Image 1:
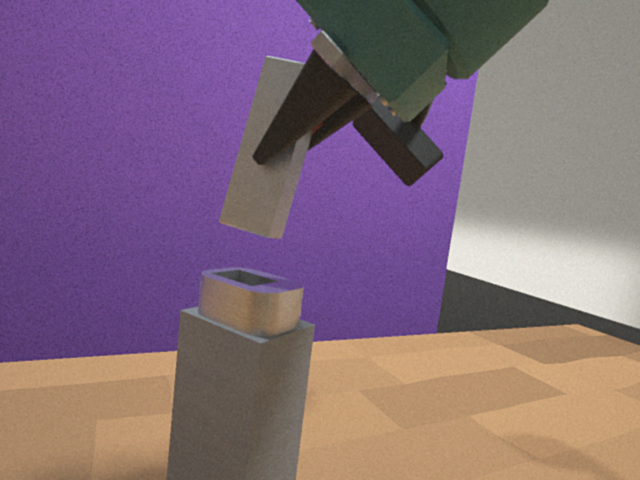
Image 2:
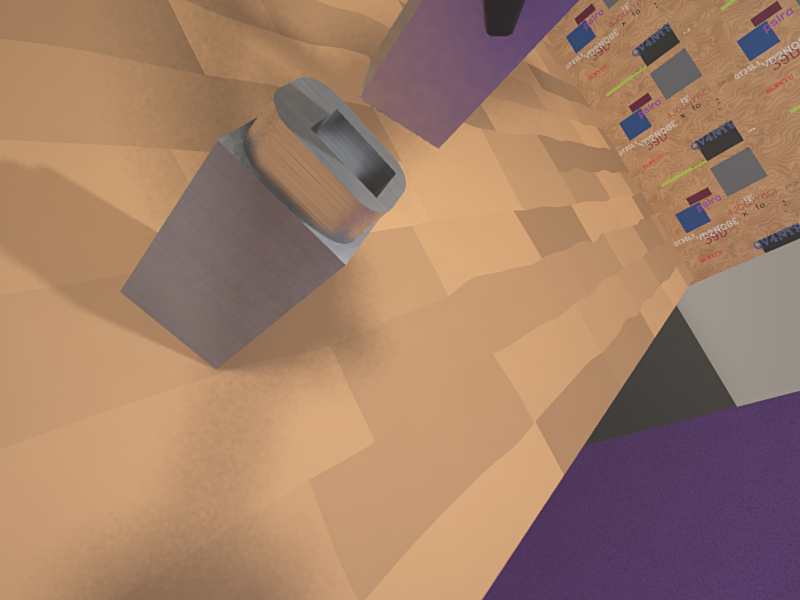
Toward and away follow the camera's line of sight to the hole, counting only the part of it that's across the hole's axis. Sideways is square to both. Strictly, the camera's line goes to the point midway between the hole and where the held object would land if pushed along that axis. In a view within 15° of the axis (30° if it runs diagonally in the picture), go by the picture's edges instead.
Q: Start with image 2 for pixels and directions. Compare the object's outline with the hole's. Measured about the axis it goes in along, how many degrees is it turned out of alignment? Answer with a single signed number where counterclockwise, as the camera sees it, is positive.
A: +19 degrees

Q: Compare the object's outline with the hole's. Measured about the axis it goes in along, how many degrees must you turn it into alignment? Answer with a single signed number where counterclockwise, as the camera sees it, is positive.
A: -19 degrees

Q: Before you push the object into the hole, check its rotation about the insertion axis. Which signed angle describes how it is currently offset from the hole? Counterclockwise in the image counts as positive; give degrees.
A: +19°

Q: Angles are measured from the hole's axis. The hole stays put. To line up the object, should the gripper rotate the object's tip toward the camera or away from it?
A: Rotate the tip 9° toward the camera.

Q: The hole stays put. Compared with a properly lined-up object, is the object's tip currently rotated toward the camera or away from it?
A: The tip is rotated 9° away from the camera.

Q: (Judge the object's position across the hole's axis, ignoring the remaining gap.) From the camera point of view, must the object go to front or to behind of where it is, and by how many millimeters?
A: To behind, 1.2 mm

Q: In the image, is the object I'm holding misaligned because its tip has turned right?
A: Yes

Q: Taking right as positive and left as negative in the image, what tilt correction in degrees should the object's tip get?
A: -5°
